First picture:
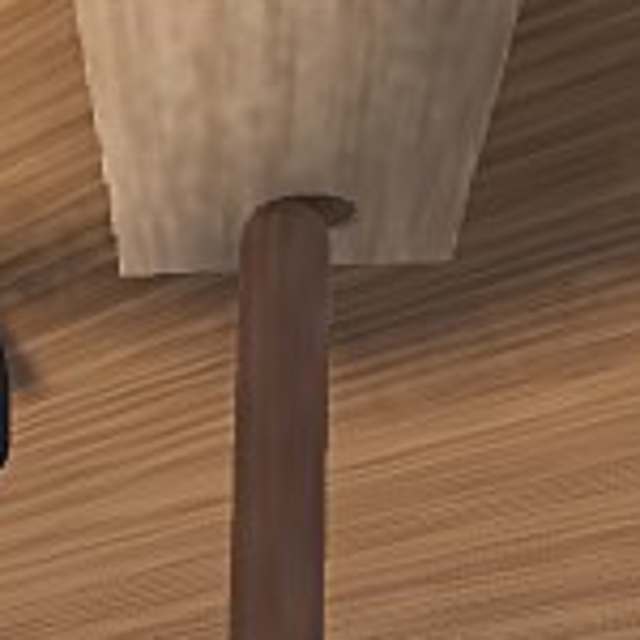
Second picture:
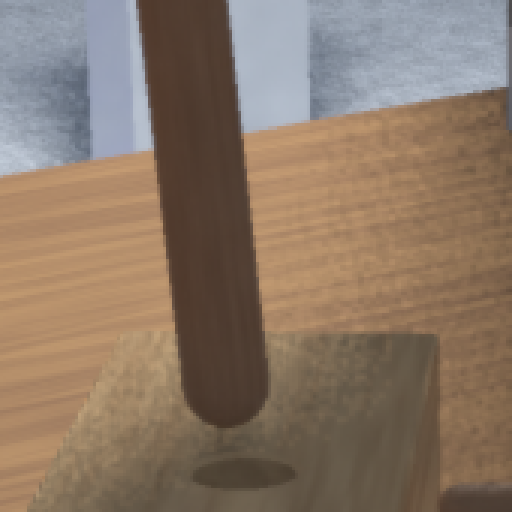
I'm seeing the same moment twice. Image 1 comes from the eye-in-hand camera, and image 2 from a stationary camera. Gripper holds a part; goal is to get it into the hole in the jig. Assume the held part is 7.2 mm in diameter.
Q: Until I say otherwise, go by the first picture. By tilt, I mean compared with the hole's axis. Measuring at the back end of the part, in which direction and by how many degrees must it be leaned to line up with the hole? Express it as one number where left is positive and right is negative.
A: -4.6°
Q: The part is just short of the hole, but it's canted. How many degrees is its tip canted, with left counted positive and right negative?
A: -4.6°
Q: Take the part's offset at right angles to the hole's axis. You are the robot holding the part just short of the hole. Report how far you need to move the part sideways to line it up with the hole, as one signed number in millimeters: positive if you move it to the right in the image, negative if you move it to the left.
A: +1.5 mm
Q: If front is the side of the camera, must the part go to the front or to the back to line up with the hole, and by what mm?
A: To the back, 6.5 mm.
